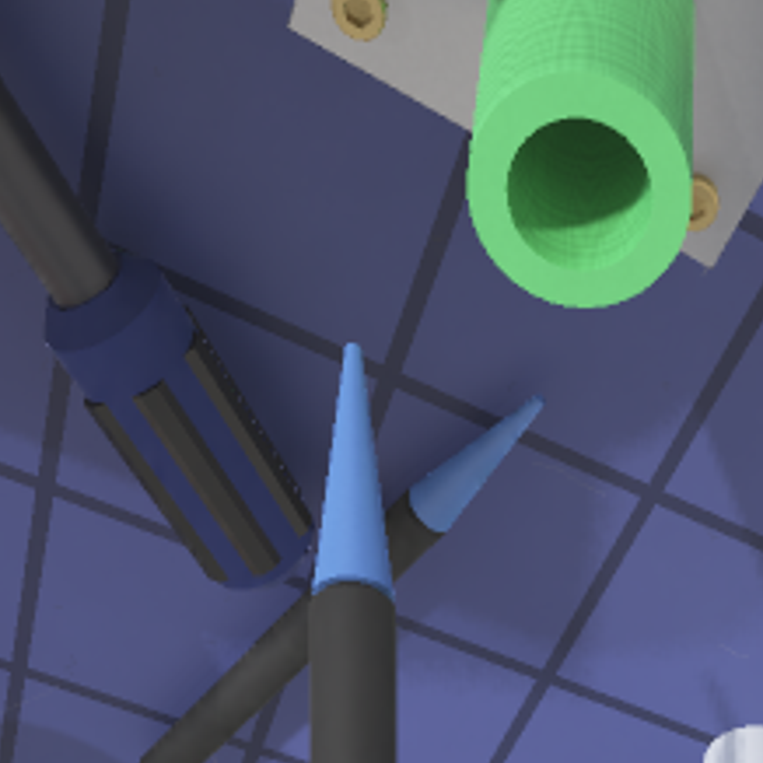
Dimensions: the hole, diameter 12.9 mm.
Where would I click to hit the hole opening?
[579, 197]
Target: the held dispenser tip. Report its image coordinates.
[353, 348]
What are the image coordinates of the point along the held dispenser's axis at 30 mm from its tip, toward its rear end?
[353, 658]
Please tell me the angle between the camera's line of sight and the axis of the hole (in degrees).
31 deg
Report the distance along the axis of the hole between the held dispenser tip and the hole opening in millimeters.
6 mm
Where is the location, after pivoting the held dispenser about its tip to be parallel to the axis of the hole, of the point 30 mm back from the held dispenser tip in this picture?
[315, 583]
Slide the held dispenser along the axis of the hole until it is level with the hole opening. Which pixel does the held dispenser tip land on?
[360, 304]
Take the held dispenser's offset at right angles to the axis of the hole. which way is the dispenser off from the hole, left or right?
left
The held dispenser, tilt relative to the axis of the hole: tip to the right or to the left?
left
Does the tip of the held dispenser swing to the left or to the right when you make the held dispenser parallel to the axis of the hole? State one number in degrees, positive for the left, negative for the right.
-6
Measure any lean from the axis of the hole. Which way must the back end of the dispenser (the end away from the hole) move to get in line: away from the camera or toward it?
Toward it
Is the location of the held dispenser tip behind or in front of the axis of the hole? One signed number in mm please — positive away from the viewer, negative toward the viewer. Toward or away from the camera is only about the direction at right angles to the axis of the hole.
+14
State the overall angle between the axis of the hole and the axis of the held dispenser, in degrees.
19 deg
